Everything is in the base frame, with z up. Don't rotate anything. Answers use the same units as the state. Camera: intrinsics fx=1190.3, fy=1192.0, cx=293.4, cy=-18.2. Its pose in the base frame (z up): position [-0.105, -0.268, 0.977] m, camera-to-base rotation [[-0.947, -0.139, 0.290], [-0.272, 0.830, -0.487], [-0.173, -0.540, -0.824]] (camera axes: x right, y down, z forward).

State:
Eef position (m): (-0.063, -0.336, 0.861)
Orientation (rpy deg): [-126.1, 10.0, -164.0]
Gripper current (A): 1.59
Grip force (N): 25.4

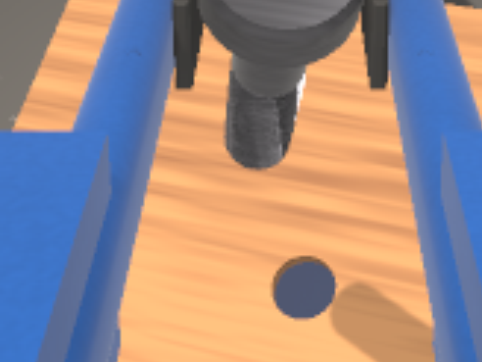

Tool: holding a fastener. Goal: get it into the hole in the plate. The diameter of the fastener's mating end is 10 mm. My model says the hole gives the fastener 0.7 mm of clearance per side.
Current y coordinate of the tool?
-0.336
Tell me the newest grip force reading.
25.4 N
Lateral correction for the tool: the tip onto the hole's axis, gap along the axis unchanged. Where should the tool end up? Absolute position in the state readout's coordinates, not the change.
(-0.065, -0.328, 0.861)
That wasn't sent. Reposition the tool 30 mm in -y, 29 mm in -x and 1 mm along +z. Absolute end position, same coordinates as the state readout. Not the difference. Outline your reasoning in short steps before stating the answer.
Now at (-0.063, -0.336, 0.861)
Move by (-0.029, -0.030, 0.001)
x: -0.063 - 0.029 = -0.092
y: -0.336 - 0.030 = -0.366
z: 0.861 + 0.001 = 0.862
Answer: (-0.092, -0.366, 0.862)
